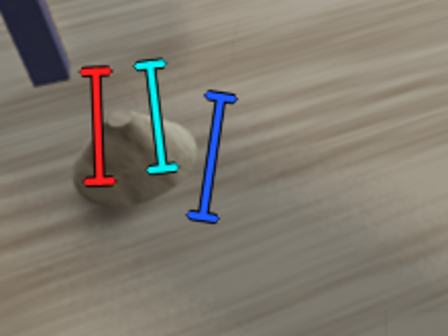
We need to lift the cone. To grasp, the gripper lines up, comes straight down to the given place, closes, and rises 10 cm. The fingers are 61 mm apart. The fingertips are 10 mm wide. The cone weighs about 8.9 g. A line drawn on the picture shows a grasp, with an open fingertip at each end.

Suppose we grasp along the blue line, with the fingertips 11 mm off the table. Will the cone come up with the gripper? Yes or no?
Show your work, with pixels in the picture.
Open fingertips: (220, 97) and (202, 216)
Way in: clear.
Between the pads: nothing. They close 13 mm to the side of it.
Answer: No
